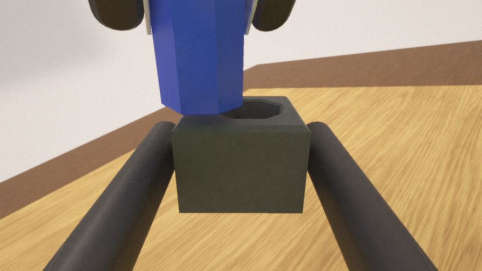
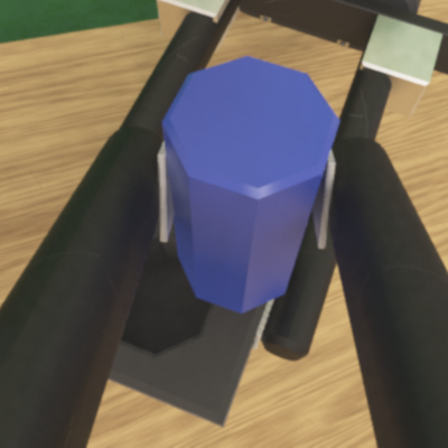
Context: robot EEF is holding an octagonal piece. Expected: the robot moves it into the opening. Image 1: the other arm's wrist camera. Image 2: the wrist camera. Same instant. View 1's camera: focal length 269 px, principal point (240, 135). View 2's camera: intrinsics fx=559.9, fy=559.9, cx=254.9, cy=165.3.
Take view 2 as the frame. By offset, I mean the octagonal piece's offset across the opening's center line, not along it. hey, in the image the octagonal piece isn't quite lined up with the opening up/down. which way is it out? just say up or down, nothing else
up
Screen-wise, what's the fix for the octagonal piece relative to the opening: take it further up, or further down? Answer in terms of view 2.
Take it further down on the screen.
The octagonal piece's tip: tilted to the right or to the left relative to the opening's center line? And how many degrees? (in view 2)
Left, 1 degree
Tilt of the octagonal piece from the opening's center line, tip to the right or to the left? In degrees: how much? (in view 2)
Left, 1 degree
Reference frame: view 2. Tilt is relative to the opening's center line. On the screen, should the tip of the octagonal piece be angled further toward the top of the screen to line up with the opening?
Yes
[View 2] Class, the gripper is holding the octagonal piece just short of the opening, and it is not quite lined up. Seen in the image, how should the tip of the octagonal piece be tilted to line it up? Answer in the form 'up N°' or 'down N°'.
up 7°
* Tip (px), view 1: (203, 101)
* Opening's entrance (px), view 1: (248, 107)
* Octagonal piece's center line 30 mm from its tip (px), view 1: (199, 12)
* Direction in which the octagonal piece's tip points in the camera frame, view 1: [-0.02, 0.88, 0.48]
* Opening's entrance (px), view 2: (157, 291)
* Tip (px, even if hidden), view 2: (238, 256)
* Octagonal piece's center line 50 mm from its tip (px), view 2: (249, 145)
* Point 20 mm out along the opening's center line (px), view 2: (147, 271)
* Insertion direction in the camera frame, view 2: [-0.04, 0.44, 0.90]
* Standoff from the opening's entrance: 6.6 mm
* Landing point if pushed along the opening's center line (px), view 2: (238, 263)
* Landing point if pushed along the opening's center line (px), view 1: (204, 118)
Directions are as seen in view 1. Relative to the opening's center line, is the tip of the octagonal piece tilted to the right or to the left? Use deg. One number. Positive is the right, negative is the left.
-1
